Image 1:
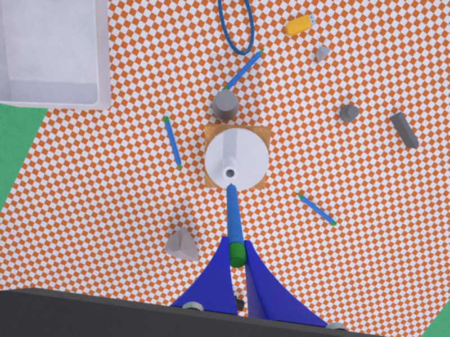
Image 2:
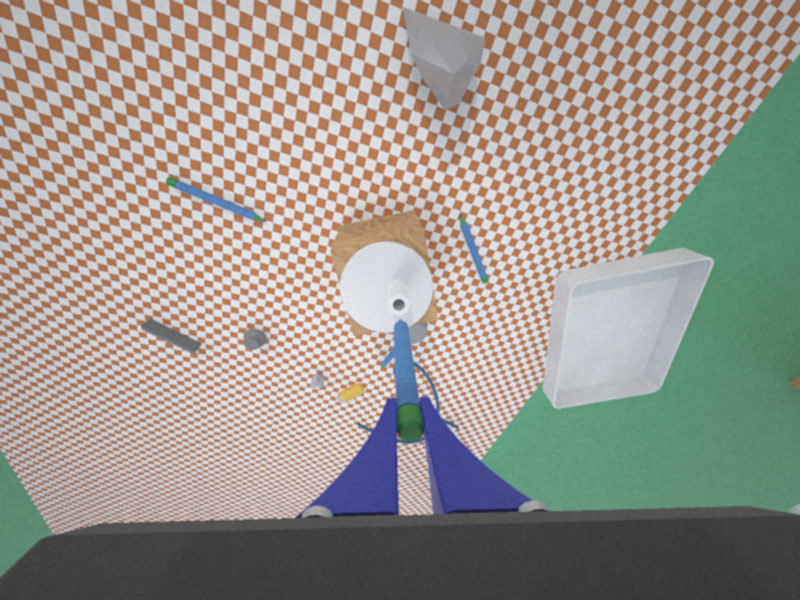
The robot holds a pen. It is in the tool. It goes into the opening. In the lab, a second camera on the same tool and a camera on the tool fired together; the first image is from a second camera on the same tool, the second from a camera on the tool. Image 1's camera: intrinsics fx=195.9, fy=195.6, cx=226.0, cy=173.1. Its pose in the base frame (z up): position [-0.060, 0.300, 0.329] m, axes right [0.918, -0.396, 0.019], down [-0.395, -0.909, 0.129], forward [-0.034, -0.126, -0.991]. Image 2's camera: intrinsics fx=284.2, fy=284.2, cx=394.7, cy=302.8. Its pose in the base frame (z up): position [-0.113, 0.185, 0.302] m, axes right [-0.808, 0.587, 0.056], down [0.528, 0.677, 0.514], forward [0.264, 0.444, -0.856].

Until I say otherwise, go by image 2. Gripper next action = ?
It's lined up and straight, so slide it straight in.

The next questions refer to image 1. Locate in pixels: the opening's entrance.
(230,173)

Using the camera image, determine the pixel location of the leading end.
(231,183)

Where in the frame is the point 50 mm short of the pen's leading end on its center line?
(233,213)

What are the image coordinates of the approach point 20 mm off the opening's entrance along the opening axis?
(230,180)

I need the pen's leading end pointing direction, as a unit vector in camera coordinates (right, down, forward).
[-0.01, -0.33, 0.94]

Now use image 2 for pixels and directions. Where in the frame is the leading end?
(400,319)

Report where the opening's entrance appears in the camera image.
(398,305)

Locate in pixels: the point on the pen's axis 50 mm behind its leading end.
(404,363)

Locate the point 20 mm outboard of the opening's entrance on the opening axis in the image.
(399,315)

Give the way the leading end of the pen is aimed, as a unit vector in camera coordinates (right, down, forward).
[-0.02, -0.33, 0.95]

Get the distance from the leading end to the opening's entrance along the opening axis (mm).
26.0 mm

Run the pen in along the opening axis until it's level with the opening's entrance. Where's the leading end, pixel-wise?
(398,304)

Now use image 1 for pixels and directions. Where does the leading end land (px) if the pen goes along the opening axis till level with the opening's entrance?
(230,173)

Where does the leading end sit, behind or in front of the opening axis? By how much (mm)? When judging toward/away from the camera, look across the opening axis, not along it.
behind, 0.1 mm

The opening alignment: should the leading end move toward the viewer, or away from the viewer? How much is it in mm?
toward, 0.1 mm
